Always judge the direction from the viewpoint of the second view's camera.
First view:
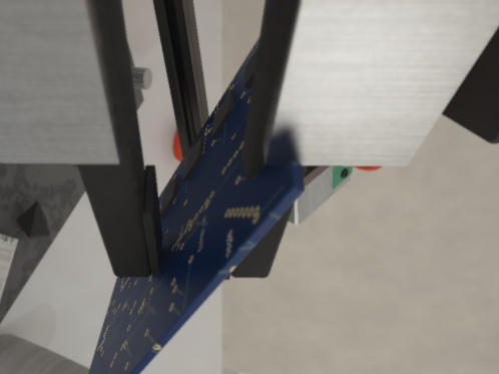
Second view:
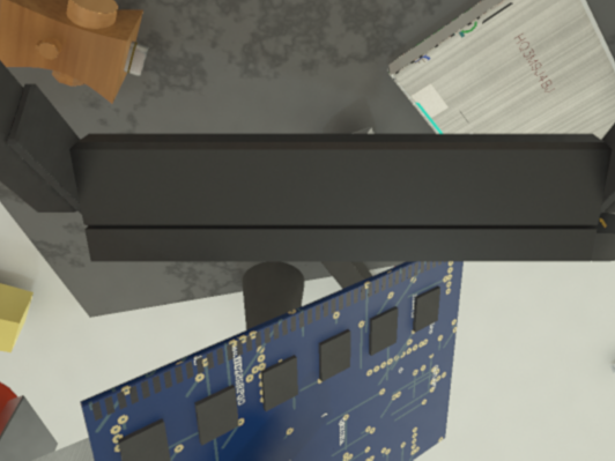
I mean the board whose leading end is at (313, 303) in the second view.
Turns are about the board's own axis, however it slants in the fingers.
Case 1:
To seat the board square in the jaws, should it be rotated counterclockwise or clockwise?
Clockwise

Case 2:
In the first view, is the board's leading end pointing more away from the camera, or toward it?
Away

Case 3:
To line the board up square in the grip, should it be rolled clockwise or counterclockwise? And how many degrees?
Clockwise, 28 deg
